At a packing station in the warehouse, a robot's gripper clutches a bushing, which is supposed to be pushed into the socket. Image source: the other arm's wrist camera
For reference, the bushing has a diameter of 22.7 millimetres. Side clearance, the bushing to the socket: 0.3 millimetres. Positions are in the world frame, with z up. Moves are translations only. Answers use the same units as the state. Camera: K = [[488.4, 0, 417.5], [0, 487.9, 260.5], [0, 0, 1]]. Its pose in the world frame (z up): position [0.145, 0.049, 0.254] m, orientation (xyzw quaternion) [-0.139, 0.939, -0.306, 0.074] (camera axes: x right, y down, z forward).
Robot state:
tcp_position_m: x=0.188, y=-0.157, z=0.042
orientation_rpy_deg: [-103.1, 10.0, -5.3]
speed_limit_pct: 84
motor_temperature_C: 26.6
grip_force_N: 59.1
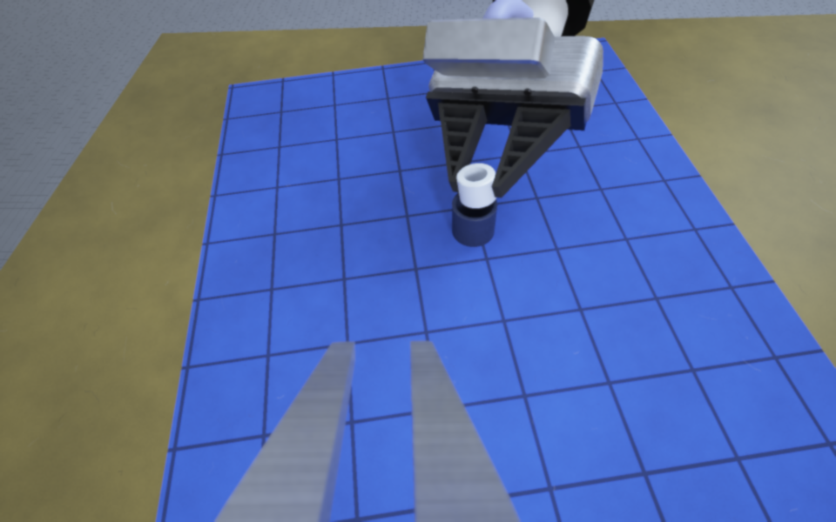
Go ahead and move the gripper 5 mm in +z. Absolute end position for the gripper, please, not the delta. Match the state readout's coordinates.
x=0.188, y=-0.157, z=0.047
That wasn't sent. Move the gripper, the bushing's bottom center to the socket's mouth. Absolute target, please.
x=0.190, y=-0.157, z=0.034
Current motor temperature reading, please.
26.6 C
